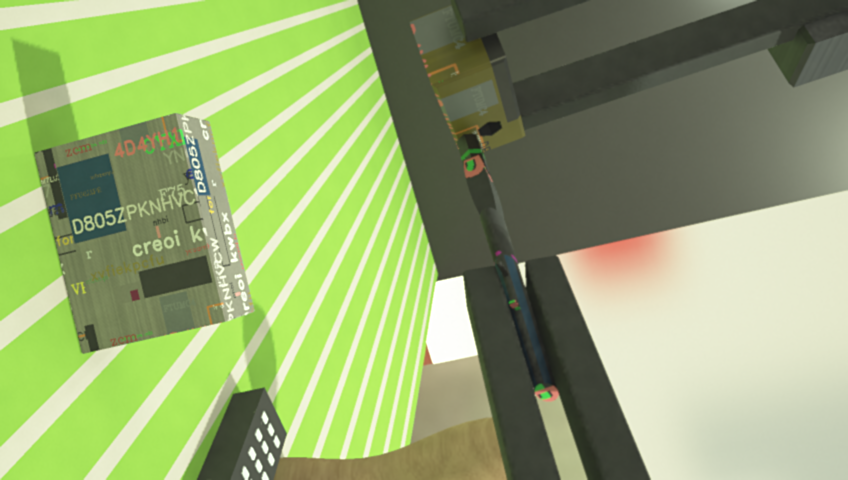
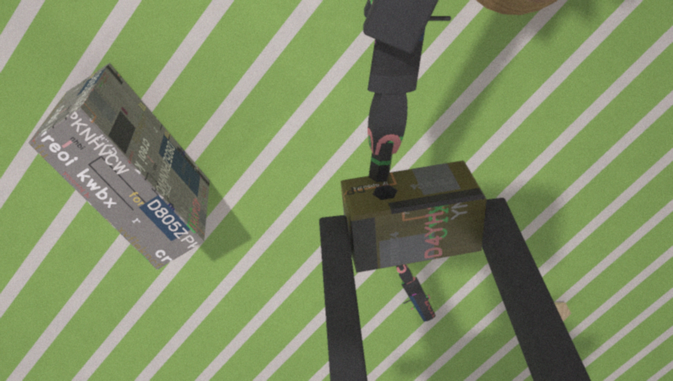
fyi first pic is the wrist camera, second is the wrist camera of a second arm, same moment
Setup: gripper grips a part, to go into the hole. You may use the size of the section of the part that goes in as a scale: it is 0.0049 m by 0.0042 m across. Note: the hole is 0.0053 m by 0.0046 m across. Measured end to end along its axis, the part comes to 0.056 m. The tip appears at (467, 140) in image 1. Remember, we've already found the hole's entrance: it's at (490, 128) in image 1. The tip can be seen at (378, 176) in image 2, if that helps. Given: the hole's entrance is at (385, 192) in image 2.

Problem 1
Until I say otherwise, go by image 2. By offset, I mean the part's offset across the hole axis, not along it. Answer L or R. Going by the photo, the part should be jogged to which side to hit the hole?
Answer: R
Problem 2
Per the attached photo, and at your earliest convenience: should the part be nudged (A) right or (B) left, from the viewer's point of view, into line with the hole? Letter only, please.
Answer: A
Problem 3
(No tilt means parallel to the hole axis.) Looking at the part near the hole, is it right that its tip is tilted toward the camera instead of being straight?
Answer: Yes
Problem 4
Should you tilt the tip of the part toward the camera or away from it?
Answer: away
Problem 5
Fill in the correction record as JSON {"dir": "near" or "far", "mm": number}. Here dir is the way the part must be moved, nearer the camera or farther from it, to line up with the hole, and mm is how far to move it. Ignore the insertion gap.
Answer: {"dir": "near", "mm": 5}
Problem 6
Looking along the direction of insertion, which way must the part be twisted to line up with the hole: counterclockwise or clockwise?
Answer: clockwise
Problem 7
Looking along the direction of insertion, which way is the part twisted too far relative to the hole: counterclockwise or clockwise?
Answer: counterclockwise
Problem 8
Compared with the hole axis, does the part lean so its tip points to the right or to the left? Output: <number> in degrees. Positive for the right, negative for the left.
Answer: -10
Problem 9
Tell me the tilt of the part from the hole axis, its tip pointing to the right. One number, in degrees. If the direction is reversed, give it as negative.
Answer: -10
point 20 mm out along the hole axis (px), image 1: (521, 212)
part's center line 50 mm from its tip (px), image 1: (536, 358)
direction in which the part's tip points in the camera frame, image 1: [-0.19, -0.80, 0.57]
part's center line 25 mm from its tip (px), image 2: (394, 71)
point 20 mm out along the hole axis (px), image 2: (381, 111)
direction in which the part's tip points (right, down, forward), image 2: [-0.08, 0.82, 0.57]
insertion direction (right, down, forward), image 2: [0.09, 0.79, 0.61]
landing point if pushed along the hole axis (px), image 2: (378, 178)
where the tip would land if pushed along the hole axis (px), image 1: (466, 138)
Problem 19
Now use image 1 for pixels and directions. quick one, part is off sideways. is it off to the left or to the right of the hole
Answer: to the left
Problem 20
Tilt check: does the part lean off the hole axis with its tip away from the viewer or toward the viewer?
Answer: away
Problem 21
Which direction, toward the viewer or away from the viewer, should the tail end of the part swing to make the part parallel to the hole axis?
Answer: away
